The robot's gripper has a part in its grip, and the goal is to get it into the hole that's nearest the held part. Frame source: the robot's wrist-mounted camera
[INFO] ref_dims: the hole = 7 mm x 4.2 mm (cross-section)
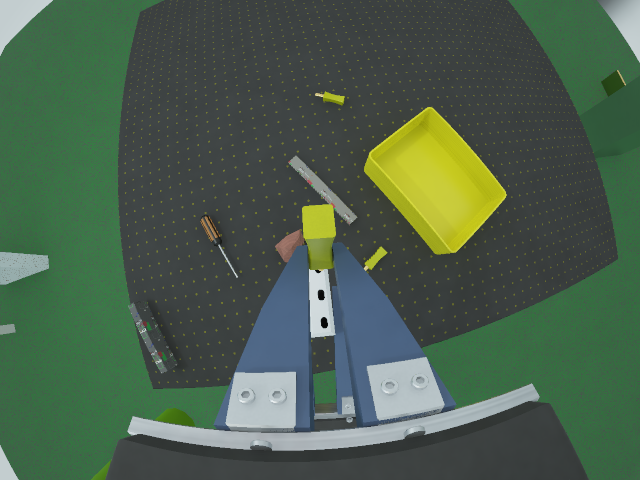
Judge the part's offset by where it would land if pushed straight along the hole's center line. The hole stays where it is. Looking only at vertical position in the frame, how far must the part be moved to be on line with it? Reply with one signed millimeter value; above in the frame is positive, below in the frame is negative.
+2.7 mm
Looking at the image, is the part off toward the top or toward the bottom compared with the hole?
It's off toward the bottom of the image.
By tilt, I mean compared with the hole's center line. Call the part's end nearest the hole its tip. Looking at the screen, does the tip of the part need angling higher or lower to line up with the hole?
Higher
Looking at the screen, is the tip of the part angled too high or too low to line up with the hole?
Too low
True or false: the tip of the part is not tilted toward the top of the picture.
True
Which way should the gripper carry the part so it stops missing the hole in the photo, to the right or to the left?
It should carry it to the left.
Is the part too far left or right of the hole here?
right
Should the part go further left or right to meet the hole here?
left
